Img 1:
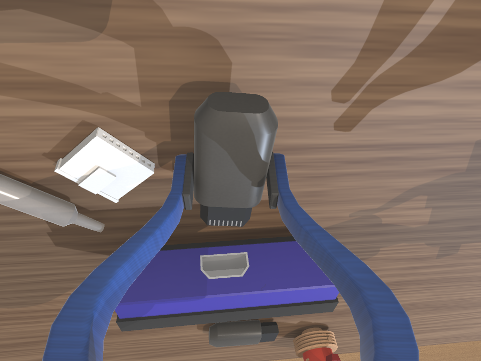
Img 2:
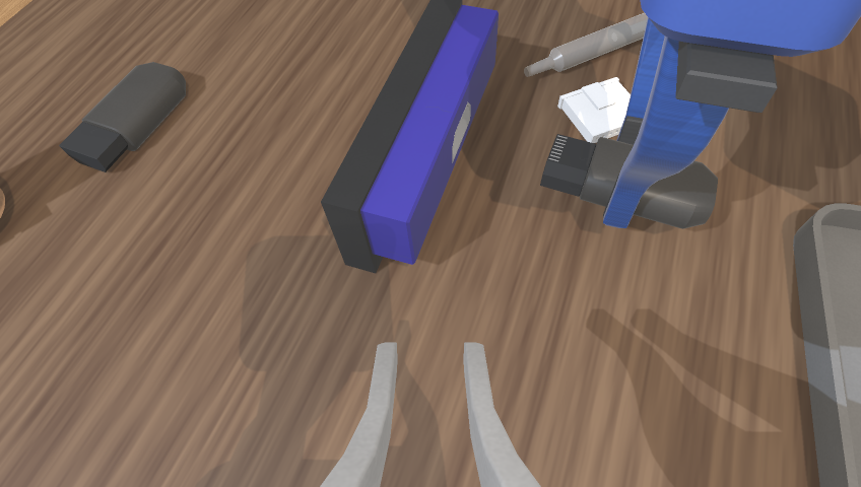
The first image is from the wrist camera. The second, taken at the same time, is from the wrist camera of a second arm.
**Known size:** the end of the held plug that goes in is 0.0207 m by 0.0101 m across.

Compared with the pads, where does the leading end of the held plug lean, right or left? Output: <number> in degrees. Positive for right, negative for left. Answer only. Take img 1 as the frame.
-5

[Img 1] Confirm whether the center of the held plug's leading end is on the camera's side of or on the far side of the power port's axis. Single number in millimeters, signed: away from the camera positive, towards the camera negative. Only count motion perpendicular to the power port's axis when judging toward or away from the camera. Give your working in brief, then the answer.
Img 1: leading end at [225, 216], power port at [224, 265]
Img 2: leading end at [549, 156], power port at [461, 129]
Let g be the gap along the axis, d the offset away from img 1's camera, and s the offset to the right in img 1
s ≈ -0.3 mm
In img 1 it looks 19.9 mm out along the axis: 0.48 g + 0.88 d = 19.9
In img 2 it looks 33.9 mm out along the axis: 0.98 g + 0.13 d - 0.15 s = 33.9
Solving: g = 34.0 mm, d = 4.1 mm
Answer: 4.1

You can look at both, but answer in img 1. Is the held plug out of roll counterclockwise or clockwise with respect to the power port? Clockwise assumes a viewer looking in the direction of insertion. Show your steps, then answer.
Across its leading end, its midline runs from [200, 215] to [249, 217]
Matched to the power port, that would run from [200, 217] to [249, 215]
So it's rolled about 5° clockwise
Answer: Clockwise

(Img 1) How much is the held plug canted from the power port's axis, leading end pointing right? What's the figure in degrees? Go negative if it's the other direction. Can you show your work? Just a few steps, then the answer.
Leading end at [225, 216]
50 mm back along its center line: [236, 119]
If it were straight, that would be at [226, 120]
The difference has a component of 9.7 px right
At about 3.21 px/mm, that's 9.7 / 3.21 = 3.0 mm
Its back end leans asin(3.0 / 50) = 3° that way, so its leading end points left
Answer: -3

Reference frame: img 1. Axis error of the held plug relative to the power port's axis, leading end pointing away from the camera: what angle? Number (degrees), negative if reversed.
-1
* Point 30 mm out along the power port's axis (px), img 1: [225, 230]
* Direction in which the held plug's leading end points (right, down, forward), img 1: [-0.10, 0.68, 0.73]
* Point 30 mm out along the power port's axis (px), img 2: [540, 146]
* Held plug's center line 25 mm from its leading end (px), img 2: [617, 175]
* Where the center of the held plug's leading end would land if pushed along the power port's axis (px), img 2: [461, 137]
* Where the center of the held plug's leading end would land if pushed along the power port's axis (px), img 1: [224, 257]
